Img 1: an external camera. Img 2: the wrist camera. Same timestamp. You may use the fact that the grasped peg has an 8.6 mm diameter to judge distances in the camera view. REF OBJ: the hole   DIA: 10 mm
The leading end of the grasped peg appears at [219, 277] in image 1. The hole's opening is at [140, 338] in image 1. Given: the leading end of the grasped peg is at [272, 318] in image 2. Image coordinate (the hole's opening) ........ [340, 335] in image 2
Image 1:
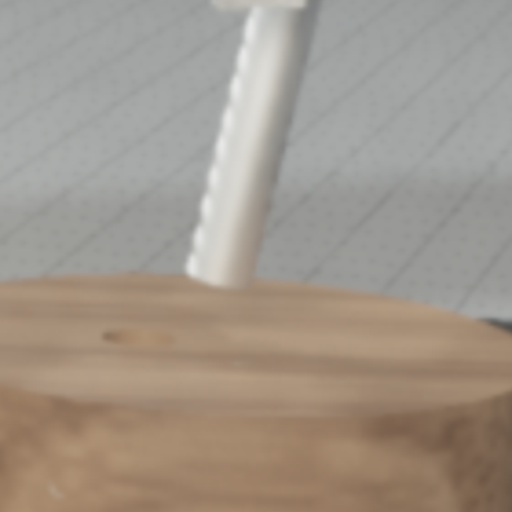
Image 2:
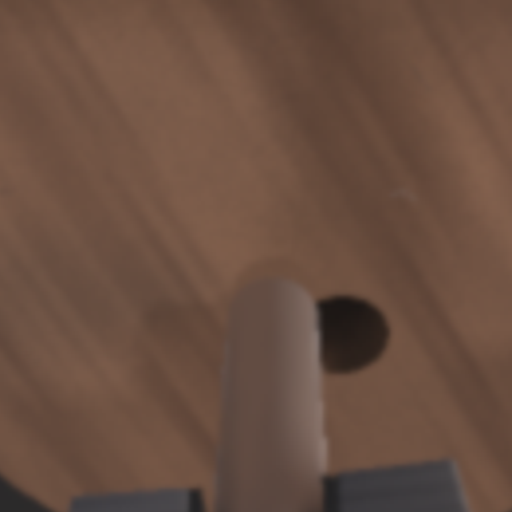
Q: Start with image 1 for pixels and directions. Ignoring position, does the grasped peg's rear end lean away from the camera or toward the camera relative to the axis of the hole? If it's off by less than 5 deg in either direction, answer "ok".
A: ok
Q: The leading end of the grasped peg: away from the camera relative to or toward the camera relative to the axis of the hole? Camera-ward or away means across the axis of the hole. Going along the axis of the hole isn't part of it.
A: away
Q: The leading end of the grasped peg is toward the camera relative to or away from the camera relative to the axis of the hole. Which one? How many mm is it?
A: away, 3.7 mm
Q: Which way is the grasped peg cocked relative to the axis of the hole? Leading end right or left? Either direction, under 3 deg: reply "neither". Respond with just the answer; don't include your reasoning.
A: left
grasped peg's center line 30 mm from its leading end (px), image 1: [273, 58]
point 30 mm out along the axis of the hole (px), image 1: [153, 110]
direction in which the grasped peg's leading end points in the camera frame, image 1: [-0.23, 0.95, 0.19]
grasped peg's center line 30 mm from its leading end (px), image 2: [270, 473]
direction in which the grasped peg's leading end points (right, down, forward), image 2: [0.04, -0.15, 0.99]
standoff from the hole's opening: 7.9 mm
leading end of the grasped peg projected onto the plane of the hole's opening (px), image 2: [270, 273]
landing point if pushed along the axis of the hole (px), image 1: [216, 336]
